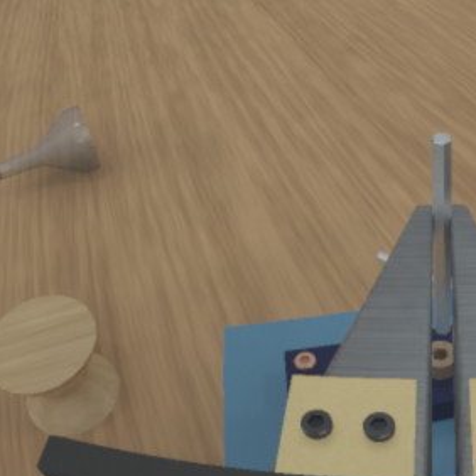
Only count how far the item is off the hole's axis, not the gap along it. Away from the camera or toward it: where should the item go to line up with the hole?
Away from it

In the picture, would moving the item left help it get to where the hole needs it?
Yes
